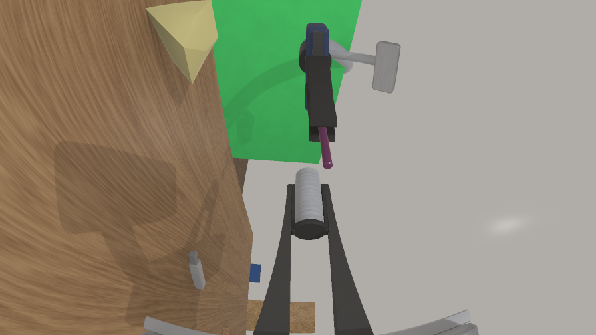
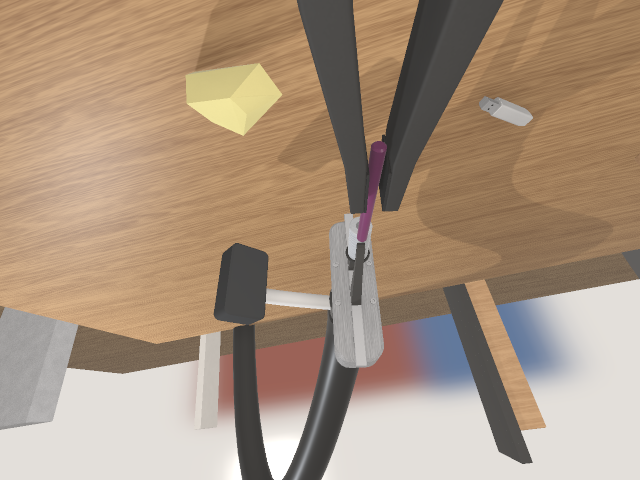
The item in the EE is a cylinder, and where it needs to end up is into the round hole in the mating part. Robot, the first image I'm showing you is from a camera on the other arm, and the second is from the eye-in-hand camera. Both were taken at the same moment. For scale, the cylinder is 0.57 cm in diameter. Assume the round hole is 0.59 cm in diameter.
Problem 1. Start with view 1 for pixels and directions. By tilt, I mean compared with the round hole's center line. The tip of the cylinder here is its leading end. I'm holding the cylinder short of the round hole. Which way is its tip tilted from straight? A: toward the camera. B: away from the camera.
A
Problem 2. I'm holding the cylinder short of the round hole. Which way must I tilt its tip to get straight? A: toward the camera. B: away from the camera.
B
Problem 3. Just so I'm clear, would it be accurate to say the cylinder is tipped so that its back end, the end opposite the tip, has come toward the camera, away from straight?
No
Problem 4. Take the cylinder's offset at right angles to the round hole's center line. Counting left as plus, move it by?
12.0 mm
